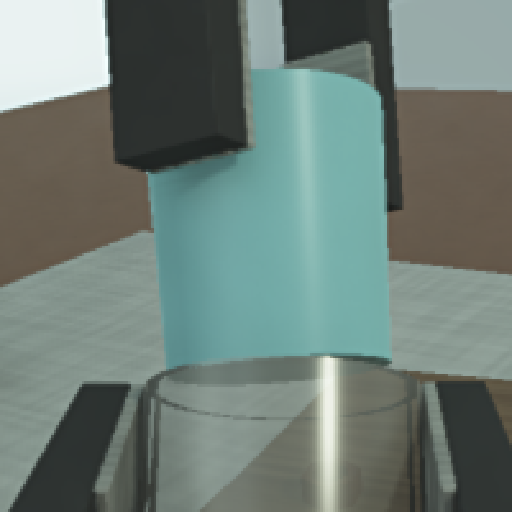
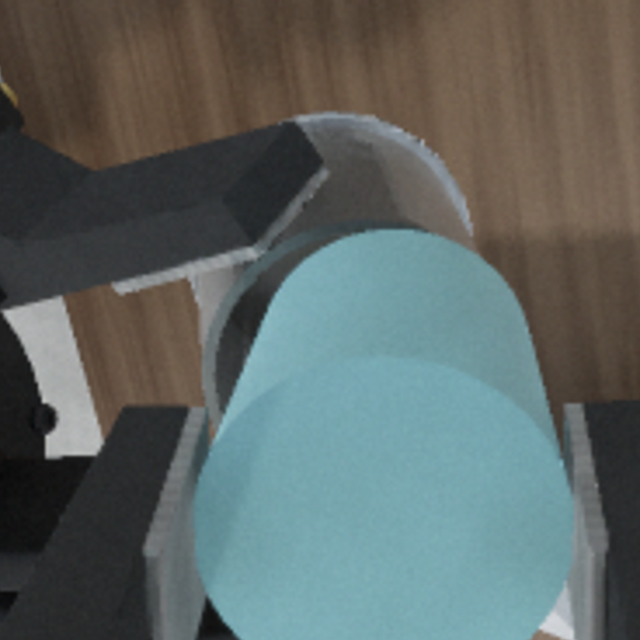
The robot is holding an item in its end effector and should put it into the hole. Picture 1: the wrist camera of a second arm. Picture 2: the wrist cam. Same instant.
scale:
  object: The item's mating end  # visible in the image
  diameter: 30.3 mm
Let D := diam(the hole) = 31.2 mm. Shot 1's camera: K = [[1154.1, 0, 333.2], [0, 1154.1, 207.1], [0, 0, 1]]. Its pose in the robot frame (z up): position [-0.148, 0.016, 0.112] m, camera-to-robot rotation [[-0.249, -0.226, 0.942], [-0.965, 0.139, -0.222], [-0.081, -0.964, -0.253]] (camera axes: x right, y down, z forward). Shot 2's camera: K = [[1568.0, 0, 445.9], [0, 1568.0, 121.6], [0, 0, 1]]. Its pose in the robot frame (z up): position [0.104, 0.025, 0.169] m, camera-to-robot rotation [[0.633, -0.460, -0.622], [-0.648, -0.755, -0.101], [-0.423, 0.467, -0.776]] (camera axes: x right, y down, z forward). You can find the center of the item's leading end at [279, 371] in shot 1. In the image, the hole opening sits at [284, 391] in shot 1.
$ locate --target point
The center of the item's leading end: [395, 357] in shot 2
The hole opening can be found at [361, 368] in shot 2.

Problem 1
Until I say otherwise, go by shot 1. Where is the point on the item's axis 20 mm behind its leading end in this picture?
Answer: [269, 218]
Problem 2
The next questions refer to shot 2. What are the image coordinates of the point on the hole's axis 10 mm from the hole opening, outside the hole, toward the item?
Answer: [371, 410]
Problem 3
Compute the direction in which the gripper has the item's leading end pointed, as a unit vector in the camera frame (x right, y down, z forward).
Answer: [0.00, -0.28, 0.96]
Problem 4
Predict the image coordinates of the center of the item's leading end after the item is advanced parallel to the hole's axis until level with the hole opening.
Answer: [391, 343]
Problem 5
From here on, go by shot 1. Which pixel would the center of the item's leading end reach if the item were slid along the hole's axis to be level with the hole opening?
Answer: [279, 399]
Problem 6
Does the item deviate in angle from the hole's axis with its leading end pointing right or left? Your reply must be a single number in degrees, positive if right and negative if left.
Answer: +4.5
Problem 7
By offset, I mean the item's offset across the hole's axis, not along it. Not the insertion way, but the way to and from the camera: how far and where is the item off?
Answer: 4.2 mm too far from the camera
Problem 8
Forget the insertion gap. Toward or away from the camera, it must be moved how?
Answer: Toward the camera
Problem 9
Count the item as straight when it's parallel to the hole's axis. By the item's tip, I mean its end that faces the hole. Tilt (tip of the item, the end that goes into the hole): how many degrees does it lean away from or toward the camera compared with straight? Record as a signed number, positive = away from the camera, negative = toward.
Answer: 7.7°
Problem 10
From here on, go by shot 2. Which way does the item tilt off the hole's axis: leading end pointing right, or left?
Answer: Right
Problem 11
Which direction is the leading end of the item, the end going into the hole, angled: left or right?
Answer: right
